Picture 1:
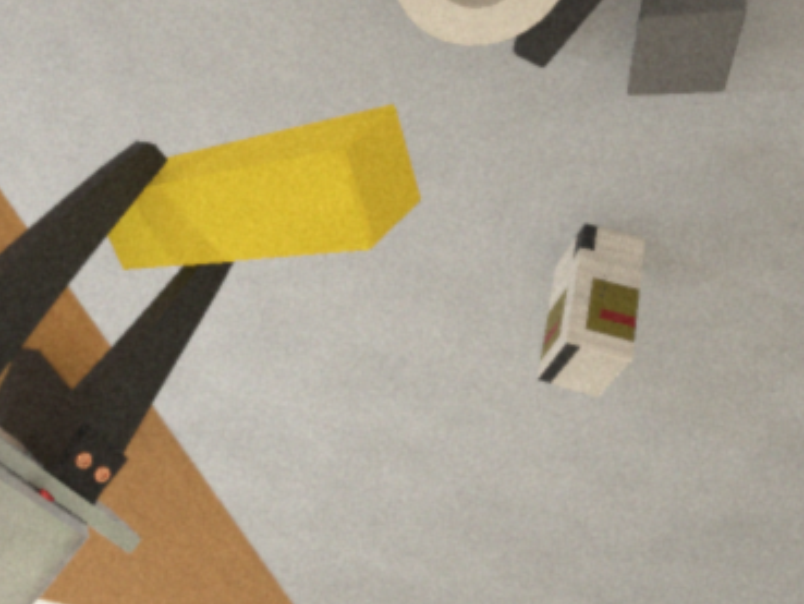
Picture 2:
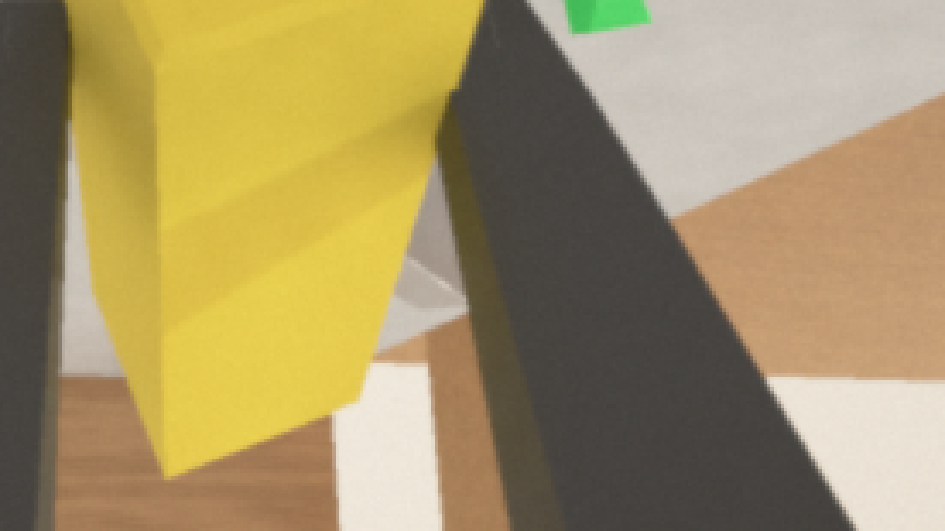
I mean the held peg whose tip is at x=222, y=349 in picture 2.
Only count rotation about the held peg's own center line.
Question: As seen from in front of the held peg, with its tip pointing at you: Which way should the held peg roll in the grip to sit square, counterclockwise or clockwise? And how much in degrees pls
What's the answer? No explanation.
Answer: counterclockwise, 21°
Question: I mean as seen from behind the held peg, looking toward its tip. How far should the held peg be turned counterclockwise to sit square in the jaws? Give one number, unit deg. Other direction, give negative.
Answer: -21
